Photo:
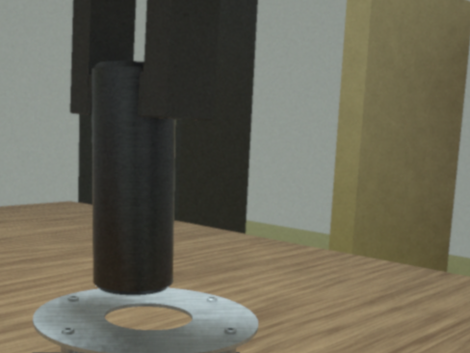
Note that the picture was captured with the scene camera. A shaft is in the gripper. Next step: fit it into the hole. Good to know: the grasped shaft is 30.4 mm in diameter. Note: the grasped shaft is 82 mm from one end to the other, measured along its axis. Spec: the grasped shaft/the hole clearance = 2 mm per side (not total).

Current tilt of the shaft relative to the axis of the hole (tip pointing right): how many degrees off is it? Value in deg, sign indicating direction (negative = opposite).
+1
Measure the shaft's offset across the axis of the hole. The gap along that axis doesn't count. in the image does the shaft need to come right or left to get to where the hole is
right
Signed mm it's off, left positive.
6.3 mm
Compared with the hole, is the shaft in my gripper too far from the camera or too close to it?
It's too close to the camera.
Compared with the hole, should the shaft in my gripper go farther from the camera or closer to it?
It should go farther from the camera.
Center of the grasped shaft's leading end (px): (133, 286)
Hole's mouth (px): (148, 315)
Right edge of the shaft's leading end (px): (167, 286)
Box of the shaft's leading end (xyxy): [98, 277, 167, 295]
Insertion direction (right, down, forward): [-0.04, 0.99, 0.15]
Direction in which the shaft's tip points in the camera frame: [-0.01, 0.99, 0.15]
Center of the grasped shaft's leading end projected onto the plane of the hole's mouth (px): (132, 318)
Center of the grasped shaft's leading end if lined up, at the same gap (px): (149, 283)
